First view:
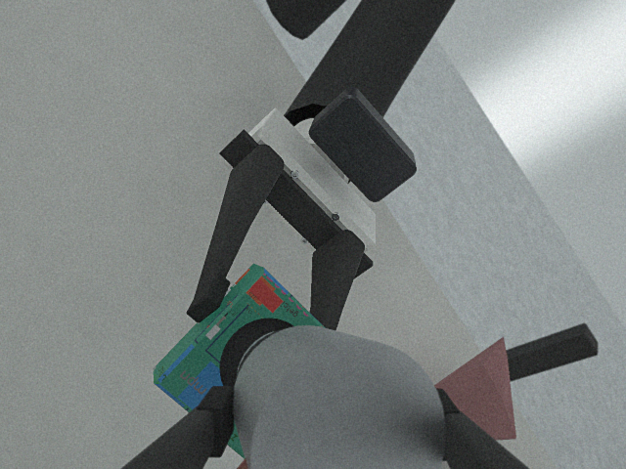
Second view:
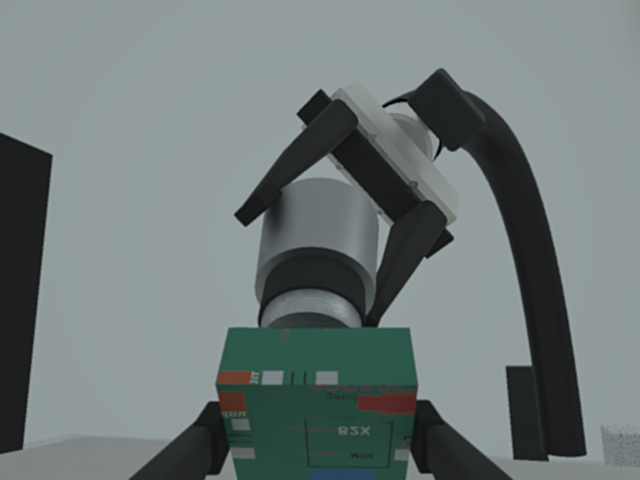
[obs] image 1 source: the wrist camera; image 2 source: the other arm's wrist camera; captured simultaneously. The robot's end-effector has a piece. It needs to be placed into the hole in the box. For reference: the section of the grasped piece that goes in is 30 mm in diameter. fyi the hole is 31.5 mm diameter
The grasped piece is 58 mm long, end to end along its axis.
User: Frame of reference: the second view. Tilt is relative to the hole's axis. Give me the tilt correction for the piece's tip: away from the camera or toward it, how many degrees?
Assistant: Toward the camera, 2°
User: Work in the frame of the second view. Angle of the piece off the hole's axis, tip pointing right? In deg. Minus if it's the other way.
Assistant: -1
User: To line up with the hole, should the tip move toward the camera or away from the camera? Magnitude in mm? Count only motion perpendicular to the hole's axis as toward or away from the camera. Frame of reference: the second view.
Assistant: 0.9 mm away
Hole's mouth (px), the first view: [266, 364]
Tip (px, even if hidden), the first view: [282, 376]
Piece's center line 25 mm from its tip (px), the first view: [306, 399]
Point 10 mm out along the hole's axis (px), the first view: [273, 372]
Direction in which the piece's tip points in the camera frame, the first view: [-0.32, 0.02, 0.95]
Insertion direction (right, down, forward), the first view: [-0.31, -0.02, 0.95]
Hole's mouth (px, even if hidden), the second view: [315, 383]
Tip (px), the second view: [309, 346]
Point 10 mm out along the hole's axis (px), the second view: [316, 355]
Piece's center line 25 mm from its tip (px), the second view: [315, 286]
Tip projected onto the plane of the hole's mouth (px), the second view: [307, 381]
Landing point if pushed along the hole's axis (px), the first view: [273, 365]
